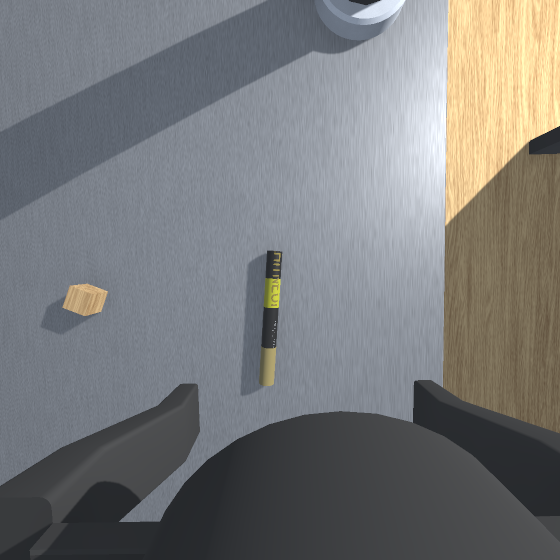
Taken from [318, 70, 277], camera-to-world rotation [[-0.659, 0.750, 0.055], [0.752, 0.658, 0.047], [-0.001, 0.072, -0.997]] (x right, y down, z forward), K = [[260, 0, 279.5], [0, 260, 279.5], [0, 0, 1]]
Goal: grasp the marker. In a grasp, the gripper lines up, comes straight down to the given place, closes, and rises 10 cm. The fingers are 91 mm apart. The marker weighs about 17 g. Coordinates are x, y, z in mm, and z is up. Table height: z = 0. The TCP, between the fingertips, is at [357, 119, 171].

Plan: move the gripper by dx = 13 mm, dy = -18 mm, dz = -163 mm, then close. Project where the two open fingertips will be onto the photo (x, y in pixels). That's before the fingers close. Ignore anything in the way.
[226, 318] and [313, 317]

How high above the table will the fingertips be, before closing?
9 mm

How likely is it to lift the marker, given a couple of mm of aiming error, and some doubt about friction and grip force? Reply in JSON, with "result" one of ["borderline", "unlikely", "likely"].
{"result": "borderline"}

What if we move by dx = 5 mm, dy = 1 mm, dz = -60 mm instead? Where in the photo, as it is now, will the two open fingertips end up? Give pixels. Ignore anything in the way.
[224, 363] and [362, 361]

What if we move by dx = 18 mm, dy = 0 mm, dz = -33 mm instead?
[196, 399] and [360, 396]

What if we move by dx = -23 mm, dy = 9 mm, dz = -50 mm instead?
[260, 344] and [408, 342]

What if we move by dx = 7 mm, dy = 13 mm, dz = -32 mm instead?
[226, 401] and [391, 398]

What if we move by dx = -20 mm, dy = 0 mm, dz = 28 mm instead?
[212, 413] and [503, 408]

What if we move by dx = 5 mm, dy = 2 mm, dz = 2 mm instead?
[193, 422] and [411, 419]

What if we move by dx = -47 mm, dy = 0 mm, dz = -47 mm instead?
[274, 306] and [427, 304]
